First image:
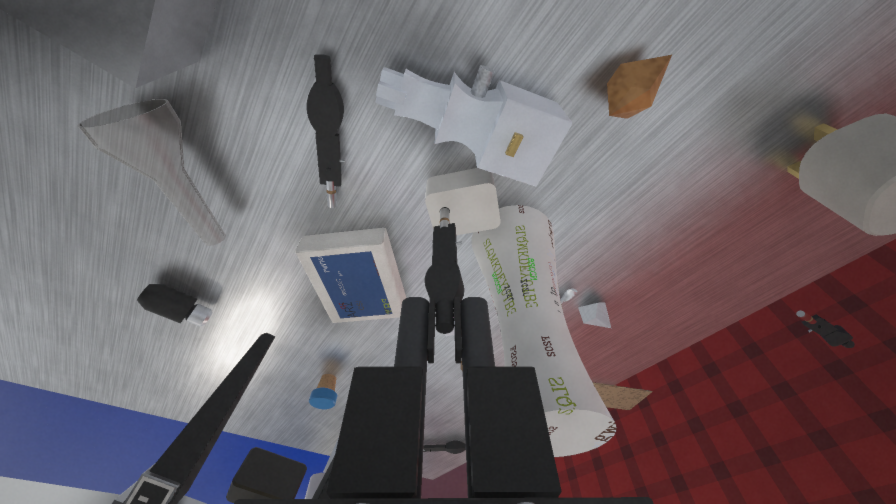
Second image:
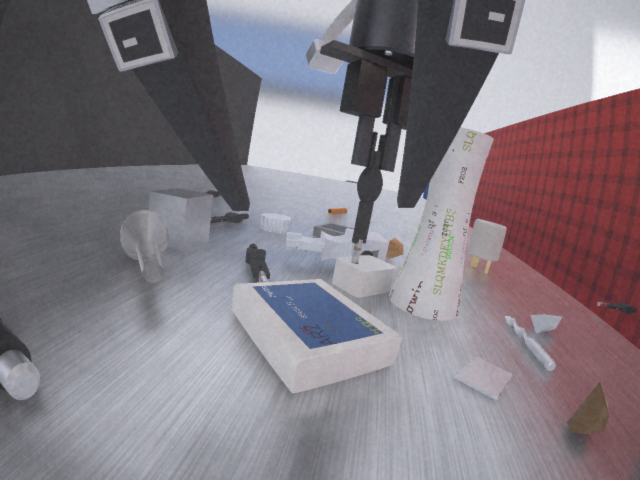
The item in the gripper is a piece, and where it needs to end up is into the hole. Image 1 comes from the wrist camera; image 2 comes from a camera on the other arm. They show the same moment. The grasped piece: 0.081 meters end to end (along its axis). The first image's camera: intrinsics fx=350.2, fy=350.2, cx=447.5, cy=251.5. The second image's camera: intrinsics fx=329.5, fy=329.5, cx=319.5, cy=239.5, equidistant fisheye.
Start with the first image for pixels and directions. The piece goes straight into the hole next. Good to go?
Yes. It's lined up and straight, so push it straight in.
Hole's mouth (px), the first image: (444, 211)
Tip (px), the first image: (444, 211)
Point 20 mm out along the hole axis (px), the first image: (444, 232)
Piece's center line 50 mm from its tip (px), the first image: (444, 272)
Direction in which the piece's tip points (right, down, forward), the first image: [-0.01, -0.64, 0.77]
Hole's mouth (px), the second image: (354, 262)
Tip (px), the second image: (354, 262)
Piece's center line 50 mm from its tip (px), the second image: (368, 194)
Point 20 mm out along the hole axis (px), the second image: (360, 236)
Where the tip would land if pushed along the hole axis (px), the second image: (354, 262)
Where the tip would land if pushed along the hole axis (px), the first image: (444, 211)
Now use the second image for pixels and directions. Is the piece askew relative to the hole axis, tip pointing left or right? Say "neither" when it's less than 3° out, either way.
neither
